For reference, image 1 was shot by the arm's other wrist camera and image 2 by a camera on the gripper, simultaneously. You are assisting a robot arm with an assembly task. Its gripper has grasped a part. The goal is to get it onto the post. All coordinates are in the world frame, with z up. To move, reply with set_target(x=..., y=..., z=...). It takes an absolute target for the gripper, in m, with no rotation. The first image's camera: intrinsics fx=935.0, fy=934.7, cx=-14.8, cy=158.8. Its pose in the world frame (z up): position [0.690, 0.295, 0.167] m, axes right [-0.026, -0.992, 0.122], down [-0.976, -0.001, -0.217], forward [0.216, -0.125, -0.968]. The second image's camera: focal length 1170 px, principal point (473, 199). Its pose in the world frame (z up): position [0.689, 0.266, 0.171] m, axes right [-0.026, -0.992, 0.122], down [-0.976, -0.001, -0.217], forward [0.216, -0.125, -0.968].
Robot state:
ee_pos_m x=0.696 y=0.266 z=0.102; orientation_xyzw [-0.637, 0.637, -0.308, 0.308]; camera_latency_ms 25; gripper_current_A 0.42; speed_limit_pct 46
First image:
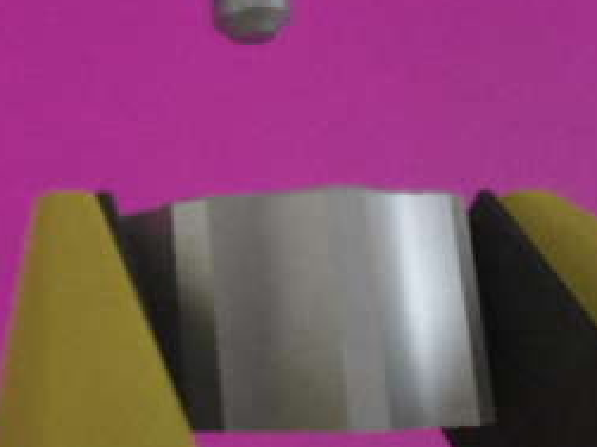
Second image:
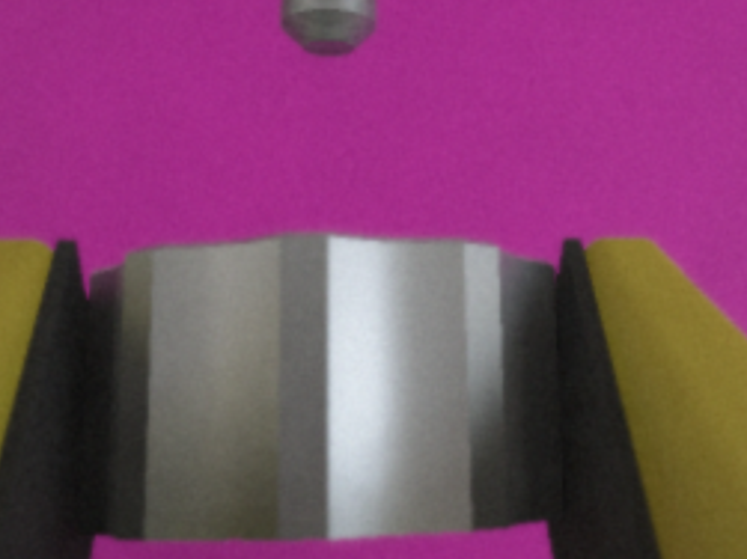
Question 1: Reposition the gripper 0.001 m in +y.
set_target(x=0.696, y=0.267, z=0.102)
